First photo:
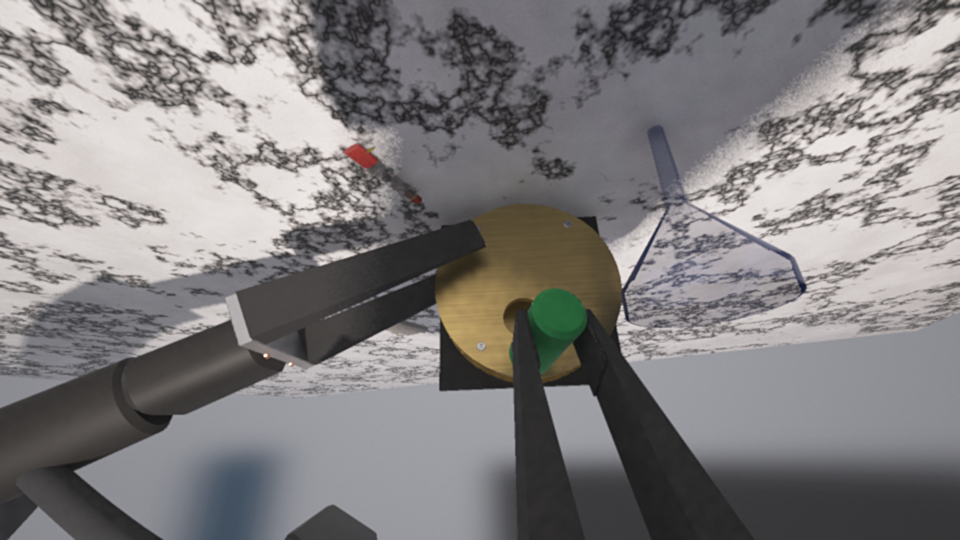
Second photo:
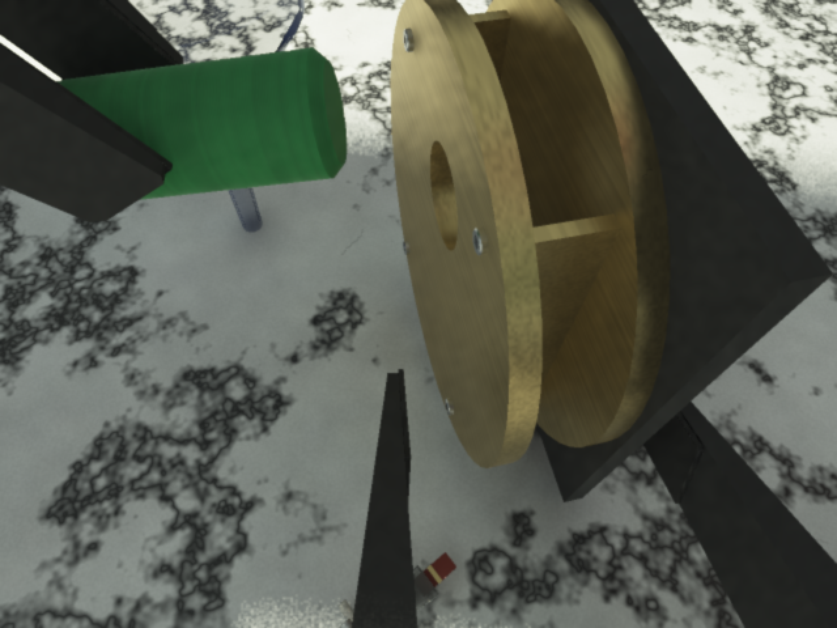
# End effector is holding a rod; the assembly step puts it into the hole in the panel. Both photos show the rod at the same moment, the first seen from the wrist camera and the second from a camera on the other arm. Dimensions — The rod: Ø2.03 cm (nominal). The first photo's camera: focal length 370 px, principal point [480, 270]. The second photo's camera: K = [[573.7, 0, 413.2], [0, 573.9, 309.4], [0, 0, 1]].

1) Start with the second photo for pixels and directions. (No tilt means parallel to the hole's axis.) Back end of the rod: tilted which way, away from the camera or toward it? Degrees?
Away from the camera, 13°

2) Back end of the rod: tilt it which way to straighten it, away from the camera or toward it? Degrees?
Toward the camera, 13°

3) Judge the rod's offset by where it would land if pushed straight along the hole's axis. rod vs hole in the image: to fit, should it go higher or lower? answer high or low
low

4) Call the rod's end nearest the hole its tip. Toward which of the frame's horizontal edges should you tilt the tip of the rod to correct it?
Toward the top edge

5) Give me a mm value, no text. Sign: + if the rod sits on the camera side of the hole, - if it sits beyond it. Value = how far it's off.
17.1

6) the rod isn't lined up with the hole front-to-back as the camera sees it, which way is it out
forward, toward the camera

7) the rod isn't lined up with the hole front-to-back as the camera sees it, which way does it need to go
back, away from the camera
